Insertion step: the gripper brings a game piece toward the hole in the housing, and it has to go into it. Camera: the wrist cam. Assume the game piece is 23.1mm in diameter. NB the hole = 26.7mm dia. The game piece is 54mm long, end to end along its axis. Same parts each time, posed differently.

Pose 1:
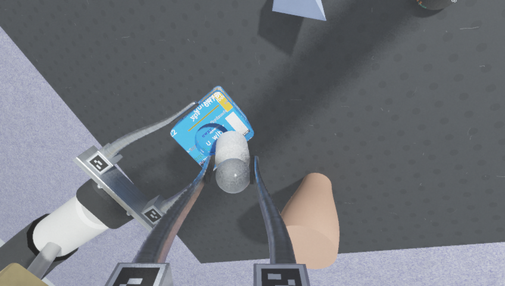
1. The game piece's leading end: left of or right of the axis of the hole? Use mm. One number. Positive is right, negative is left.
13.8
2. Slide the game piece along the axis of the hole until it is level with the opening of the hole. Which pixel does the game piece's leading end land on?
(231, 143)

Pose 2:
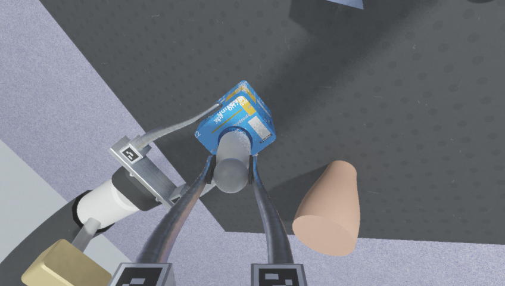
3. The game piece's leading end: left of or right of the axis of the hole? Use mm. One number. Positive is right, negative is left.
0.1
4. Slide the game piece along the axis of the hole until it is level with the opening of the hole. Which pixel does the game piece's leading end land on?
(235, 142)

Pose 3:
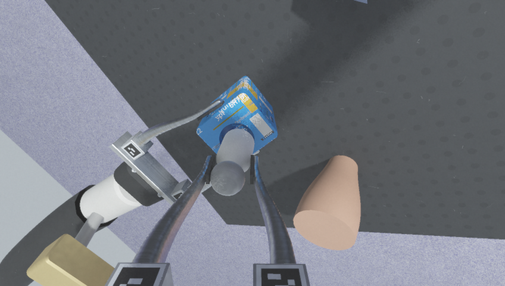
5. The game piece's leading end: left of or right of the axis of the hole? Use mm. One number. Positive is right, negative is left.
1.8
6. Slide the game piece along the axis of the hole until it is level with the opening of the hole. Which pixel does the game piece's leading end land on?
(239, 139)

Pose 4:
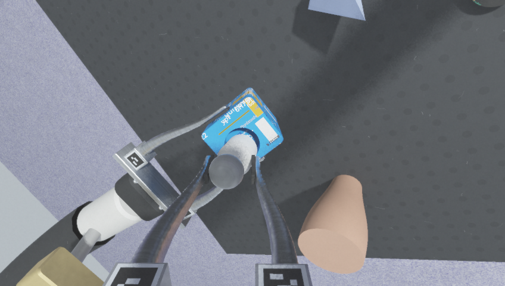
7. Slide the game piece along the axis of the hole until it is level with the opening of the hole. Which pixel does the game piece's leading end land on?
(242, 147)

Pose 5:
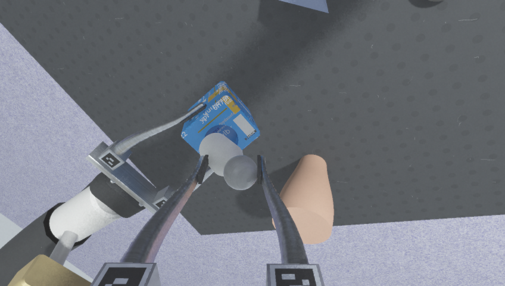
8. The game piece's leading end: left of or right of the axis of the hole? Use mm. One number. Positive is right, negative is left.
-5.7
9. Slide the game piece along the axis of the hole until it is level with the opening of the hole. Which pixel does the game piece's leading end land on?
(213, 140)

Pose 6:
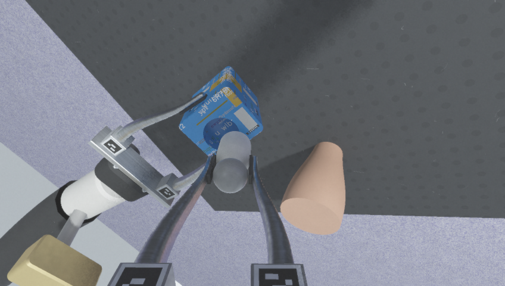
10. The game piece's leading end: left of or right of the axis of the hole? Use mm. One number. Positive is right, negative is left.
10.7
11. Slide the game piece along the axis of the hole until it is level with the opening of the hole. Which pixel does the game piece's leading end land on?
(235, 143)

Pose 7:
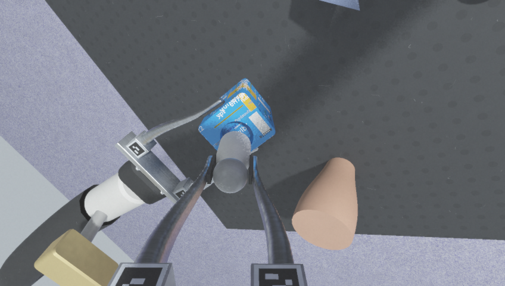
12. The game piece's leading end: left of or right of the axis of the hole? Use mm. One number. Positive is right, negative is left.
0.0
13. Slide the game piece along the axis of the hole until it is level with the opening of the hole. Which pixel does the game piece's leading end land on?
(236, 137)

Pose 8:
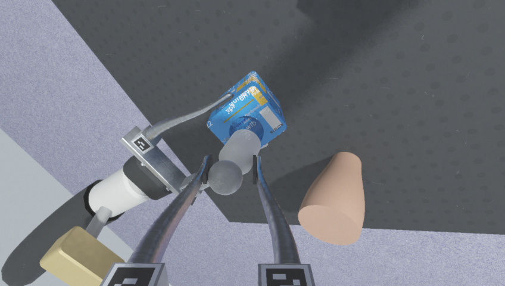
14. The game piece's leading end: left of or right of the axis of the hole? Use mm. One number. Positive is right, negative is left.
0.0
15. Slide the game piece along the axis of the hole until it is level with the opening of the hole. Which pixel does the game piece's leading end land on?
(246, 136)
